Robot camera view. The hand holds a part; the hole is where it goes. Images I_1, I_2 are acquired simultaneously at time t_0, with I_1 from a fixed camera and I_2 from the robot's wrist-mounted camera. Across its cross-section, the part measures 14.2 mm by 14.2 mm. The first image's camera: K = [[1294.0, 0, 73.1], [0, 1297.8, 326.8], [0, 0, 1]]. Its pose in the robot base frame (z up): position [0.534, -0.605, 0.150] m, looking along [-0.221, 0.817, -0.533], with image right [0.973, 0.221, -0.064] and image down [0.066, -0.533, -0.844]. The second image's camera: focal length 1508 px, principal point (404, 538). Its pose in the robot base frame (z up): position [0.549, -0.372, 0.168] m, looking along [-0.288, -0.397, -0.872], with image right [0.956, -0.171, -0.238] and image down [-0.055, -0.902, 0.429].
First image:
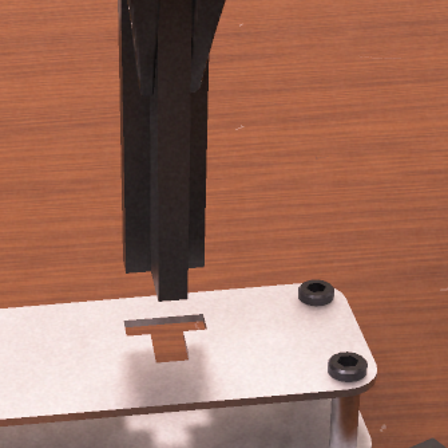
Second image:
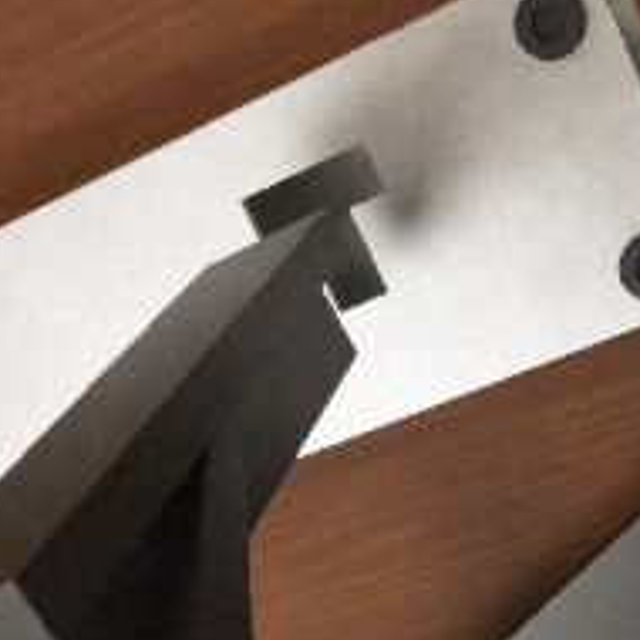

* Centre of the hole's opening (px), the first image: (168, 338)
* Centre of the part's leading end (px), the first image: (167, 278)
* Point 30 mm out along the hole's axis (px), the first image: (163, 193)
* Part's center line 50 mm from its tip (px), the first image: (168, 10)
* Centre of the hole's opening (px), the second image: (332, 238)
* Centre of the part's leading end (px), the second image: (301, 301)
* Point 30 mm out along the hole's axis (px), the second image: (237, 325)
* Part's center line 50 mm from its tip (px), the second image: (118, 544)
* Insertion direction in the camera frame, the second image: [0.24, -0.43, 0.87]
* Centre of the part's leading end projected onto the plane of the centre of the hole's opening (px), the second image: (342, 261)
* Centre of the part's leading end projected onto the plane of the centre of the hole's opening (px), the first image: (169, 346)
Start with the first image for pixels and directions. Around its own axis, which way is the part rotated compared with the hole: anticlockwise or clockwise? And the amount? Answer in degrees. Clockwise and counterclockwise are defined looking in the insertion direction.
Anticlockwise, 1.4 deg
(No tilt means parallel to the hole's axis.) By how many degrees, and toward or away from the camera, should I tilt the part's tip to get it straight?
3.2 degrees, toward the camera.
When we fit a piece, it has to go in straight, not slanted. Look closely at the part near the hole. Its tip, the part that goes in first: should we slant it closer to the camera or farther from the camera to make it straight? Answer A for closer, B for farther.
A
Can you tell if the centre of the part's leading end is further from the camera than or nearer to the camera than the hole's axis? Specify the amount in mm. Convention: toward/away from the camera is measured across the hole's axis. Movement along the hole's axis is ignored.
Nearer, 2.6 mm
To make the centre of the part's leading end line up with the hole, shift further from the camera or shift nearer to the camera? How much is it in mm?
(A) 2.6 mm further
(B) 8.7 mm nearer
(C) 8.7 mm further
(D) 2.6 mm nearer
A
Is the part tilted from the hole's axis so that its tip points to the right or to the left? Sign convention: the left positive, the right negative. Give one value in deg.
1.5
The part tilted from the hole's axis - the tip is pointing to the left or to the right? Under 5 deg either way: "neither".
neither
